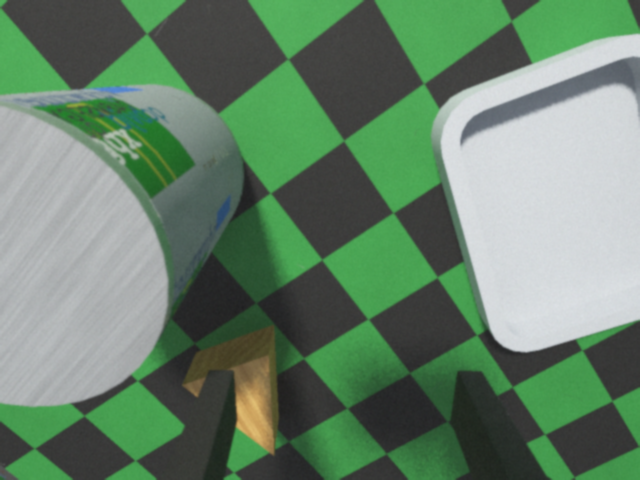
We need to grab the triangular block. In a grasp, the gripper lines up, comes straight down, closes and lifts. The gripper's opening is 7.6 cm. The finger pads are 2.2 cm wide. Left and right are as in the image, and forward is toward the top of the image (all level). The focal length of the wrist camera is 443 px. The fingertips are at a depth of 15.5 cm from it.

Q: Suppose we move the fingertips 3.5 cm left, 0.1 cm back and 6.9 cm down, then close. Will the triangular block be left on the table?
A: Yes
